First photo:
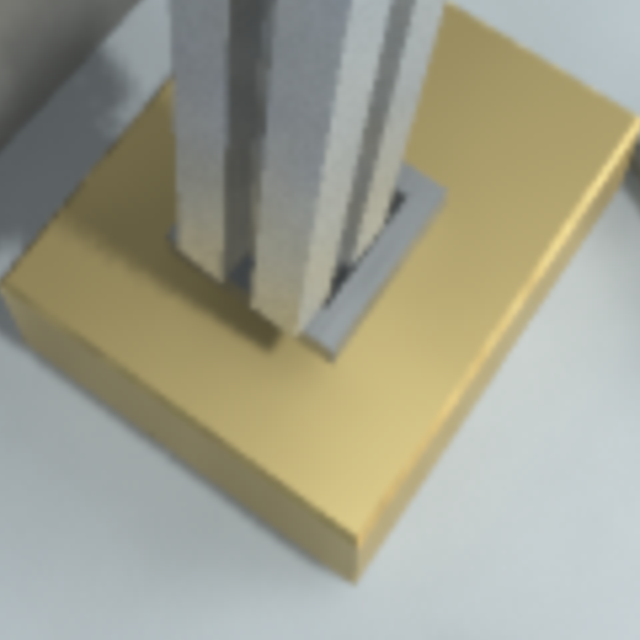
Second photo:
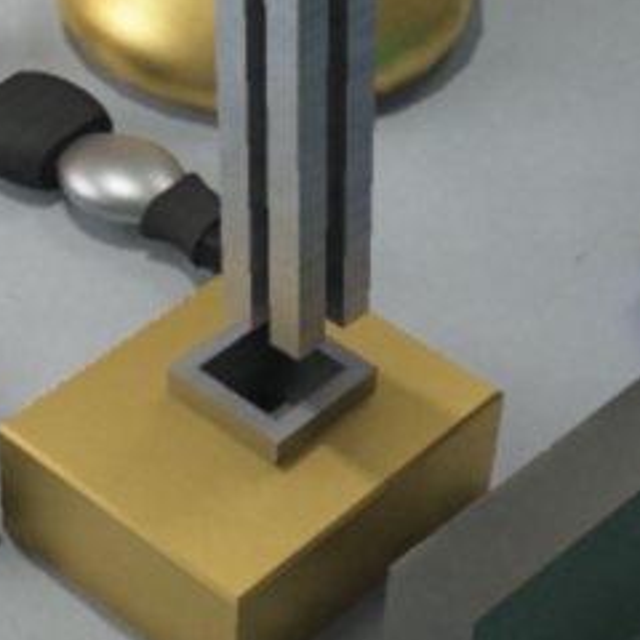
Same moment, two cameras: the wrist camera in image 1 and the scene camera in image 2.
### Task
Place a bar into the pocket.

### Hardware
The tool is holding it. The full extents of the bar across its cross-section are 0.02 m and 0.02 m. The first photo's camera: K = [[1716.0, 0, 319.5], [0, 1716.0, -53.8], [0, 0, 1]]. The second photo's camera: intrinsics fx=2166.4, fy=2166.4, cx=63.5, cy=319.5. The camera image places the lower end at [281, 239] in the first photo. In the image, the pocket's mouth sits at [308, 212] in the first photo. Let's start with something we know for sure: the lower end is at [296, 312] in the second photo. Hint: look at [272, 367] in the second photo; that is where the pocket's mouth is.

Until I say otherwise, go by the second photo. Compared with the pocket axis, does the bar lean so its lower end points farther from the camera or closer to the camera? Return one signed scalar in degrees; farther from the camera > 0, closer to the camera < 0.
-2

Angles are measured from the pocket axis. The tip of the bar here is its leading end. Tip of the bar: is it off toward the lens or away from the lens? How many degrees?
Toward the lens, 2°

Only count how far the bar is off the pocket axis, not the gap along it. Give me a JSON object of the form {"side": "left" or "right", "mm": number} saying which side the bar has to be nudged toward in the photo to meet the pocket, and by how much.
{"side": "left", "mm": 4.0}

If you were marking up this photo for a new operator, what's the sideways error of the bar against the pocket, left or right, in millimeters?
Right, 4.0 mm

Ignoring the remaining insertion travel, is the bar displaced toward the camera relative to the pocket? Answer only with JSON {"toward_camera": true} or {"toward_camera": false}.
{"toward_camera": false}

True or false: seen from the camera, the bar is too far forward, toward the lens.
False

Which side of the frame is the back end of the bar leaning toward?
Left

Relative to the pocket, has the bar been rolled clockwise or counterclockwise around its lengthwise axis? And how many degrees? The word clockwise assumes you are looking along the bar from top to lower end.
Clockwise, 2 degrees

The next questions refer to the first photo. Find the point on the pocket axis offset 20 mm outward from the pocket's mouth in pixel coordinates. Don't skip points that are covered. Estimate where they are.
[307, 158]

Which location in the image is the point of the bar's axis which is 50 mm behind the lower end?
[298, 97]

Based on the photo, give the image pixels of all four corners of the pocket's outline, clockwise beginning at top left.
[291, 120], [408, 196], [325, 310], [206, 228]

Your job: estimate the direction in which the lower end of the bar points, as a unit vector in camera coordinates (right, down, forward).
[-0.06, 0.47, 0.88]

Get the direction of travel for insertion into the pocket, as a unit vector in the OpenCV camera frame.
[0.00, 0.50, 0.87]

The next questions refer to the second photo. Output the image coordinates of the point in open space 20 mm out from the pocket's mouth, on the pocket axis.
[276, 291]

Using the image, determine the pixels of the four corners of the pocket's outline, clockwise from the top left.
[196, 367], [268, 316], [347, 367], [276, 421]

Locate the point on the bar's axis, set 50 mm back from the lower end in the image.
[295, 100]

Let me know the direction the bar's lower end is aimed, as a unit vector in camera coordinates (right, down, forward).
[0.07, 0.77, 0.64]

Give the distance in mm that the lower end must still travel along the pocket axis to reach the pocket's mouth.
8.6 mm

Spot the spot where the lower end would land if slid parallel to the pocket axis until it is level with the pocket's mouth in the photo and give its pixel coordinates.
[294, 344]

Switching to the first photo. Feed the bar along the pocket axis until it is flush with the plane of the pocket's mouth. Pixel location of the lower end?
[283, 260]

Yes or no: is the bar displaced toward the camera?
Yes

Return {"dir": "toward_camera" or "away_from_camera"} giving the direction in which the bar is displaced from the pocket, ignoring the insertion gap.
{"dir": "toward_camera"}

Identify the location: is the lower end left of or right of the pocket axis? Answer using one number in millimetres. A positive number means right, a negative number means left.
-3.8

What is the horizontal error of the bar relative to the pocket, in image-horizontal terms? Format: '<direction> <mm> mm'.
left 3.8 mm
